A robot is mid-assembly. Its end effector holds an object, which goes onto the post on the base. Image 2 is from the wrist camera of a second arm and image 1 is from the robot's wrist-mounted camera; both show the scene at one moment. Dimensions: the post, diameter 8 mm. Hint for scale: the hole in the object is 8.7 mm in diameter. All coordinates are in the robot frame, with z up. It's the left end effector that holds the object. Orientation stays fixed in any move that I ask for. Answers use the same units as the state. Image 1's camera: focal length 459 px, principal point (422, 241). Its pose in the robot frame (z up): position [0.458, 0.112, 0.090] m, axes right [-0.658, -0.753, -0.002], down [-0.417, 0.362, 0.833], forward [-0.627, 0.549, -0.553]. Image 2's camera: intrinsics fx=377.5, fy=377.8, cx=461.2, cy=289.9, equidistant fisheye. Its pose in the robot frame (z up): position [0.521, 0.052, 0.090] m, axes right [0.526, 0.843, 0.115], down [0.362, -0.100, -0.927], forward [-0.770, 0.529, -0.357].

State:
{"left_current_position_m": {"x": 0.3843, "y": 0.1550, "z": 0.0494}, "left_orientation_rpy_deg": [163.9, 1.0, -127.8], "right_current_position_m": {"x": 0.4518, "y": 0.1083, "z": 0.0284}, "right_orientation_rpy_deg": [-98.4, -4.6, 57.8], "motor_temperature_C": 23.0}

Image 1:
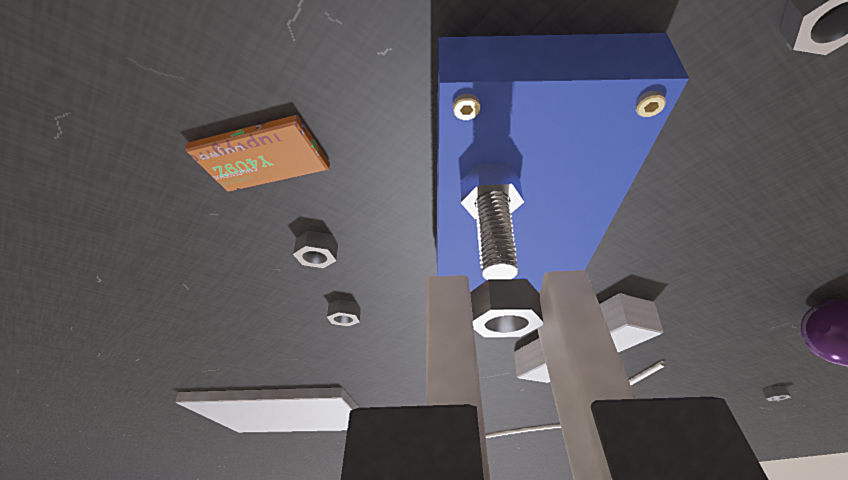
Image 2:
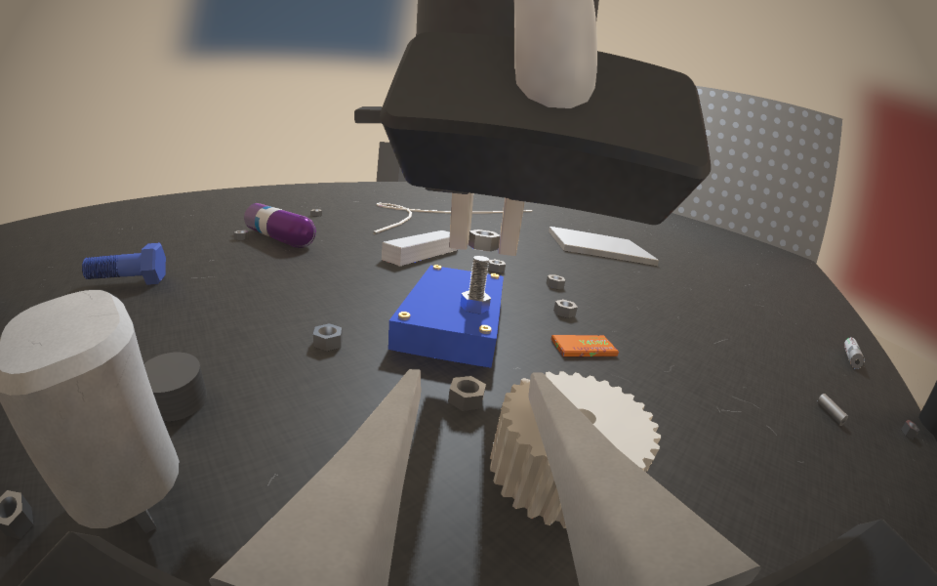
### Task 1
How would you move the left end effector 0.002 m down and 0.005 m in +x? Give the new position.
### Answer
{"x": 0.3893, "y": 0.1550, "z": 0.0474}
